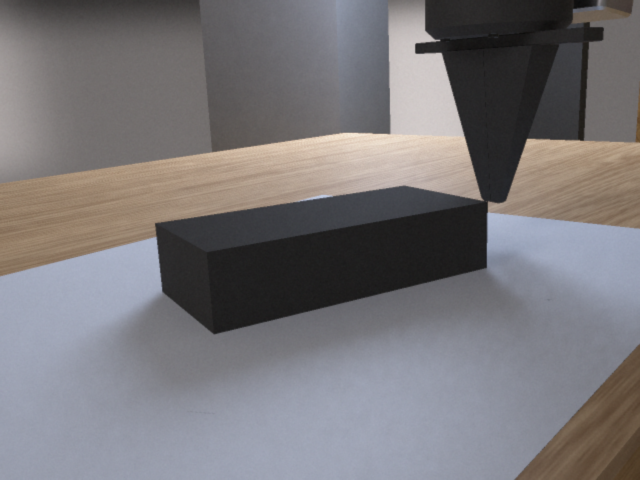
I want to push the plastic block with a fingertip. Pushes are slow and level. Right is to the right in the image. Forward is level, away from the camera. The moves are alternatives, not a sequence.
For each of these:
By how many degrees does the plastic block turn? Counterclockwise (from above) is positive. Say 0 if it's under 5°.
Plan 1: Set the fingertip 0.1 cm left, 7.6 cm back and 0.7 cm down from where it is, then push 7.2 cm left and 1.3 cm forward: 19
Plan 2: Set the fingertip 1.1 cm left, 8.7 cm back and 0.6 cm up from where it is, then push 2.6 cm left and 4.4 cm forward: 17
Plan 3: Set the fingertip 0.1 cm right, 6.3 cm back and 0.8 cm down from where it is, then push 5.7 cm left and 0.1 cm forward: 18
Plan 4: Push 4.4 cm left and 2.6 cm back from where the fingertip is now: 0
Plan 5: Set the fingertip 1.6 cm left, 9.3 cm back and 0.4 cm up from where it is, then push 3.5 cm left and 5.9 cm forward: 27
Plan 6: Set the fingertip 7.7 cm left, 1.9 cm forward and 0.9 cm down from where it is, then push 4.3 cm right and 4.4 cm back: -24
